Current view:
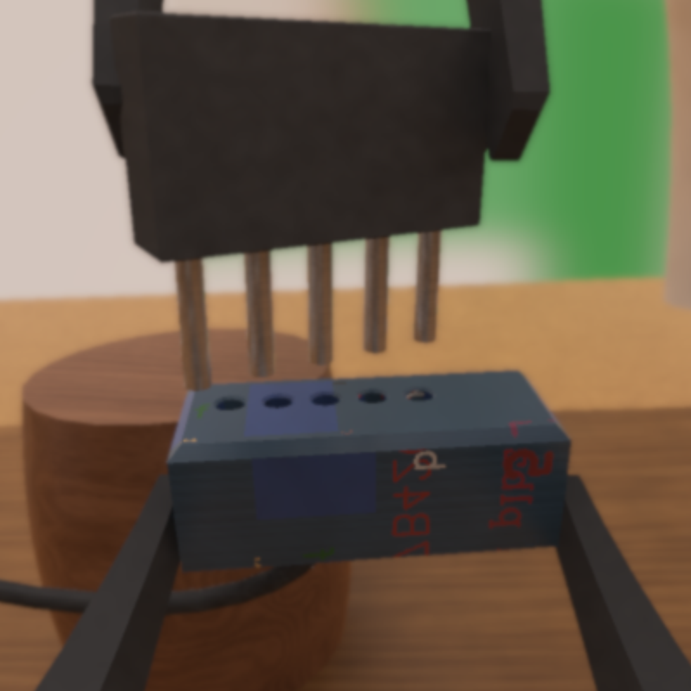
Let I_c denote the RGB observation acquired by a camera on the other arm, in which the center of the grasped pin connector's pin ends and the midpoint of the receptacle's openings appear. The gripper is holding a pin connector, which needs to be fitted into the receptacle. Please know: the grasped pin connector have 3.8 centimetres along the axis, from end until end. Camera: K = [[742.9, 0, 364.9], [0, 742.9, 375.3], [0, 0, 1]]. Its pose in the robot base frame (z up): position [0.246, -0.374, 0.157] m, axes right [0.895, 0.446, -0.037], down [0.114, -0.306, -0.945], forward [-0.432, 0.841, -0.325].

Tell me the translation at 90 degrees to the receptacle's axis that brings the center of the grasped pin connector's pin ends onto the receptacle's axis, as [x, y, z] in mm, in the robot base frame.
[-13.3, 23.9, 2.6]
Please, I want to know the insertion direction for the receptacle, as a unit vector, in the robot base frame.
[-0.07, 0.07, -1.00]
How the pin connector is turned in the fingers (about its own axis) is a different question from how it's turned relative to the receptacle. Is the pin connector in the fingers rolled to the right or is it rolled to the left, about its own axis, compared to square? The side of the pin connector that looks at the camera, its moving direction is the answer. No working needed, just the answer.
Right
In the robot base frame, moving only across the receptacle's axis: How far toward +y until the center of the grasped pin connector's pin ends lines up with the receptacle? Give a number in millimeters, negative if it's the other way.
+23.9
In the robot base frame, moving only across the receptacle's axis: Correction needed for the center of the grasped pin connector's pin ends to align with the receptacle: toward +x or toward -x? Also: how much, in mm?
-x, 13.3 mm
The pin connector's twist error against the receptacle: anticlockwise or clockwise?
The twist error is anticlockwise.
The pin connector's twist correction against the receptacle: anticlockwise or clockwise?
The twist correction is clockwise.
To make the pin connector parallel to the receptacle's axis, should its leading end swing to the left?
No
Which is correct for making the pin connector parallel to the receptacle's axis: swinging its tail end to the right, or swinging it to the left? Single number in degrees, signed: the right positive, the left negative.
-2
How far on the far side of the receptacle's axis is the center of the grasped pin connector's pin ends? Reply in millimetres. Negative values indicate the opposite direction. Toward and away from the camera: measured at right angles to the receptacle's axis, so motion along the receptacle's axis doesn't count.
-27.5
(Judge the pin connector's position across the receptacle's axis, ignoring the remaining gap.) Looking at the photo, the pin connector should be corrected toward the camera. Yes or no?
No
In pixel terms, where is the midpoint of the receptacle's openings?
[325, 398]
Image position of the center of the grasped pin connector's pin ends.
[320, 360]
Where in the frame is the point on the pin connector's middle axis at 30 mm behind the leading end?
[319, 106]
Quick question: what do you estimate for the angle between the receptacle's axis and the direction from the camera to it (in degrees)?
64°
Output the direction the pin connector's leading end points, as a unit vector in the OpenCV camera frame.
[-0.02, 0.92, 0.39]
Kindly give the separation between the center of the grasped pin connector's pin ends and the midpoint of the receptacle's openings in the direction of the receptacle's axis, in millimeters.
18.7 mm
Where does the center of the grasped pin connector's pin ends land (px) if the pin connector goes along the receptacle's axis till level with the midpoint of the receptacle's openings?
[325, 487]
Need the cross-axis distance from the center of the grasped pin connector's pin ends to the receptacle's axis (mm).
27.5 mm
